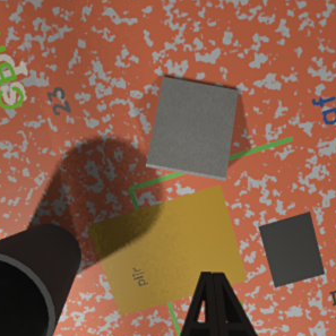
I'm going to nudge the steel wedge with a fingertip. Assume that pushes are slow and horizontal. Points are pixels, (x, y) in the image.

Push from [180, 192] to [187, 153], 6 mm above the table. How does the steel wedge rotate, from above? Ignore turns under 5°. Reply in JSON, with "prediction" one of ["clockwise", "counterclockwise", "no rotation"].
{"prediction": "no rotation"}
